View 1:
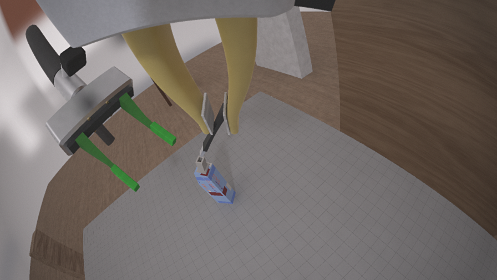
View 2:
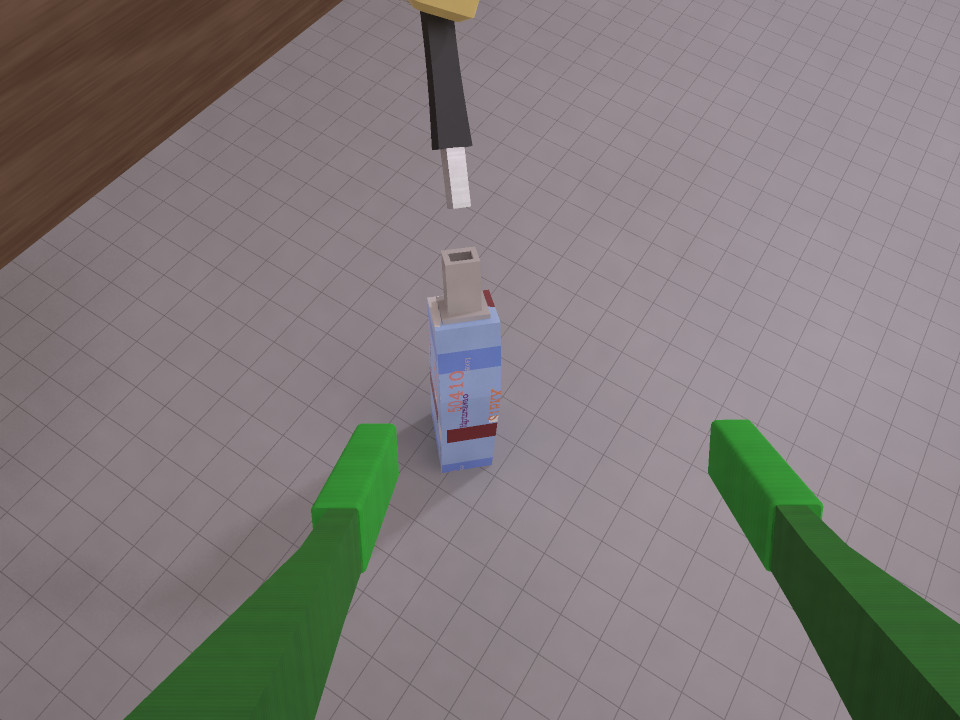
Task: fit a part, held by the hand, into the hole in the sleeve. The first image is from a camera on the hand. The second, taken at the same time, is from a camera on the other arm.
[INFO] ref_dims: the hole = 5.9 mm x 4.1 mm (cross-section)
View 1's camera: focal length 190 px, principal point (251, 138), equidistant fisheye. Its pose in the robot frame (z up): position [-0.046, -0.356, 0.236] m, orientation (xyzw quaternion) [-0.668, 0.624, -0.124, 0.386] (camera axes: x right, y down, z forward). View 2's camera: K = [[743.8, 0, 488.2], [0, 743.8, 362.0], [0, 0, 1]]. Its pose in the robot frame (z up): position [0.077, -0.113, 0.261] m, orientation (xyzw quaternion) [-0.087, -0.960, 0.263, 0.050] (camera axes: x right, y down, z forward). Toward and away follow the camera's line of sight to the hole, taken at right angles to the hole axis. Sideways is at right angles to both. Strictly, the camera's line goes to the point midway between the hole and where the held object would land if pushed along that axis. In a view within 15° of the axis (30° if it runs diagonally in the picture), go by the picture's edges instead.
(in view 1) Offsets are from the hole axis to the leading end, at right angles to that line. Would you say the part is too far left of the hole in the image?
No
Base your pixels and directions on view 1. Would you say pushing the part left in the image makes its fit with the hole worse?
No
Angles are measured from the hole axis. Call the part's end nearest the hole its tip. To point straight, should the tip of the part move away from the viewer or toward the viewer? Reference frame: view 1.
toward
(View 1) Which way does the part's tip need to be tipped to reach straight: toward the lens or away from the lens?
Toward the lens, by 16°.
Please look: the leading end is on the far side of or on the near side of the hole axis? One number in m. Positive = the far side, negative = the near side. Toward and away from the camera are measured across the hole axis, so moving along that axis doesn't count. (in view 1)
-0.0032
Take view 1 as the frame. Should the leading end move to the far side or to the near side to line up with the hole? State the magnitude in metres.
Far side, 0.0032 m
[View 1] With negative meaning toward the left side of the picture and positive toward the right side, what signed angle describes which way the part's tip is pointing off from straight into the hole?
-21°
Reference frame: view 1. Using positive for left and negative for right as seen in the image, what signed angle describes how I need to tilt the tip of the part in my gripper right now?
-21°
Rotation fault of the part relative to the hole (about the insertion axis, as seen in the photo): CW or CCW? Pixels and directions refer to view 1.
CCW
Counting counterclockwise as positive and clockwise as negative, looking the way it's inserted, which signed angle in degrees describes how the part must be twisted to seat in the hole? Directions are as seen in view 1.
-21°
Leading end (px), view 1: (201, 154)
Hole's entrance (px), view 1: (200, 159)
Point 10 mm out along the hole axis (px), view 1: (198, 153)
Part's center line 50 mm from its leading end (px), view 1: (216, 125)
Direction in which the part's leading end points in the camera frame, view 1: [-0.45, 0.53, 0.73]
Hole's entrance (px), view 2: (460, 255)
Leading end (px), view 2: (459, 207)
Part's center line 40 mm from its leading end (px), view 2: (440, 40)
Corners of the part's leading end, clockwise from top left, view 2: (447, 209), (464, 206), (471, 206), (453, 208)
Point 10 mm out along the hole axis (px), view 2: (458, 221)
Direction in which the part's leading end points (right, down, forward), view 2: [0.11, 0.96, 0.24]
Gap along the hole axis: 0.0116 m
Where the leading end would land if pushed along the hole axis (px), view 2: (461, 247)
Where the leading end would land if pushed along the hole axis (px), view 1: (203, 160)
